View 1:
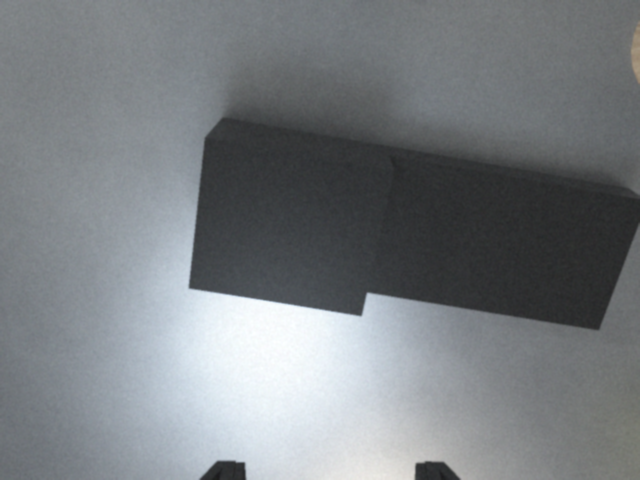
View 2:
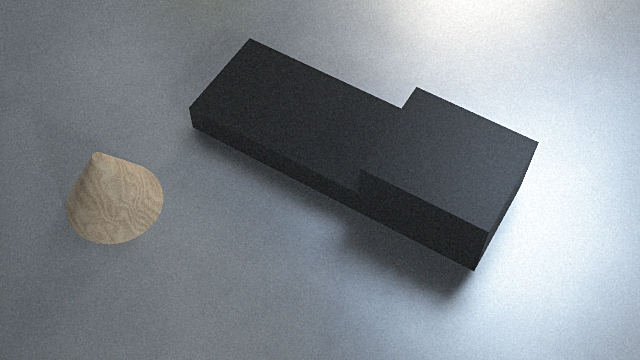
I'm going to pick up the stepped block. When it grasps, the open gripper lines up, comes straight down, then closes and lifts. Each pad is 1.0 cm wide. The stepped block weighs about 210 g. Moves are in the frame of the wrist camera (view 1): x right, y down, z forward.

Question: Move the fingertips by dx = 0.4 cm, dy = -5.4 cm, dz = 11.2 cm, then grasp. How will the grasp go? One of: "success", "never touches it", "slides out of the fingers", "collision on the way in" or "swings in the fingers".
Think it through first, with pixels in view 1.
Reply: Open fingertips: [291, 230] and [381, 230]
Their height above the table: 1.7 cm
Way in: a finger hits the stepped block at [286, 238].
Answer: collision on the way in
